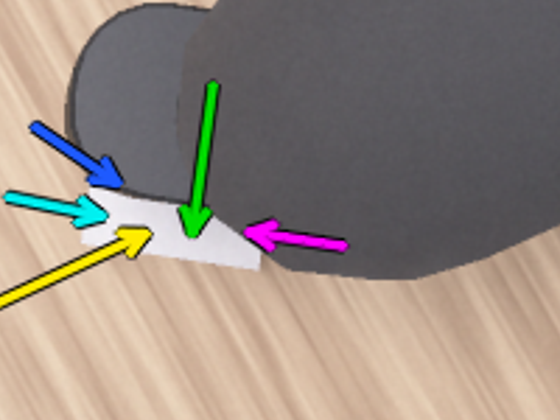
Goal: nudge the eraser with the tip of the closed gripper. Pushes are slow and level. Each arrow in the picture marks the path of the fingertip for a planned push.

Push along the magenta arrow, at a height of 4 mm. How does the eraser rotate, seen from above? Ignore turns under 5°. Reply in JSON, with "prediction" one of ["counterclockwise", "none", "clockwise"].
{"prediction": "none"}
